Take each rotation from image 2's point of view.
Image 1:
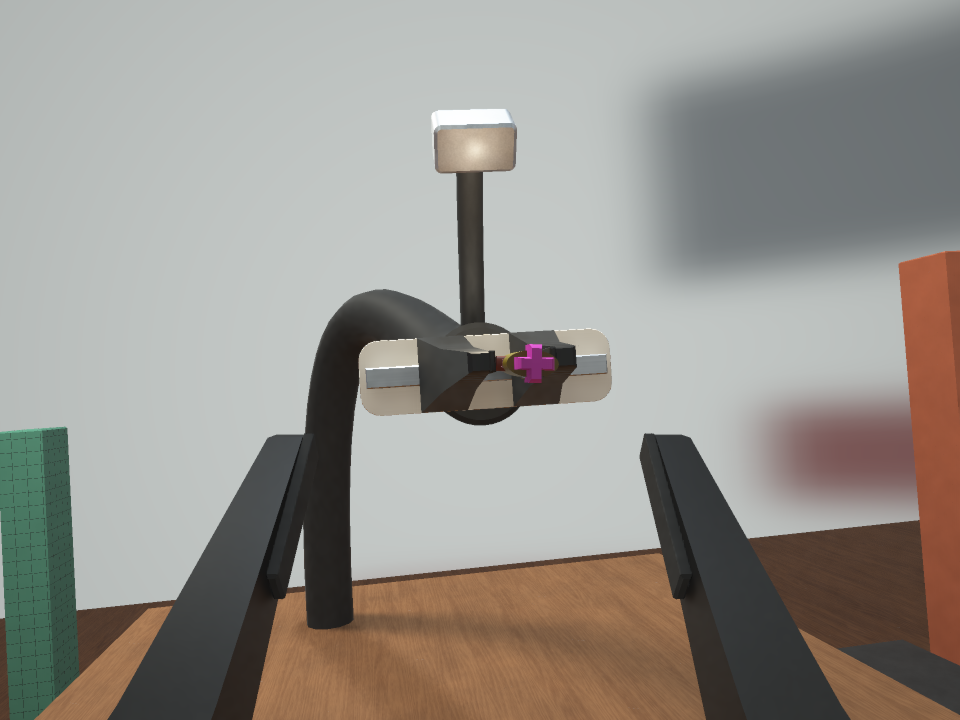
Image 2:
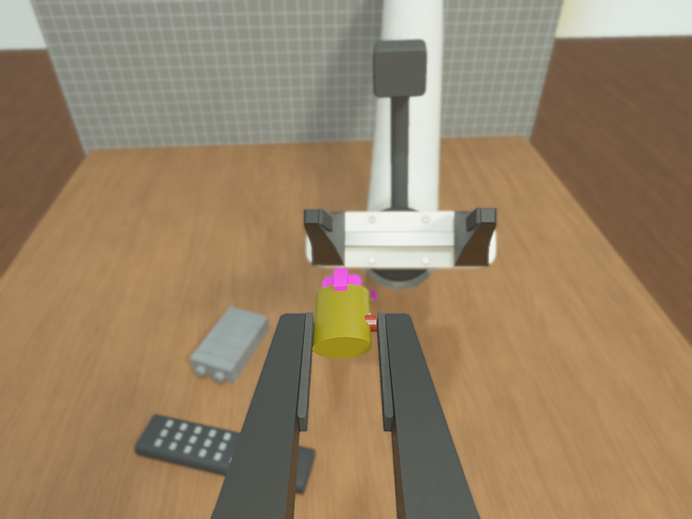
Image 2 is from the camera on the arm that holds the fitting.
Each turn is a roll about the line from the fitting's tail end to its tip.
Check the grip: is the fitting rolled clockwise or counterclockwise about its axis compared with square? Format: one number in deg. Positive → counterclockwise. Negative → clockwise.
5
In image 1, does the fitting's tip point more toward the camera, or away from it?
toward
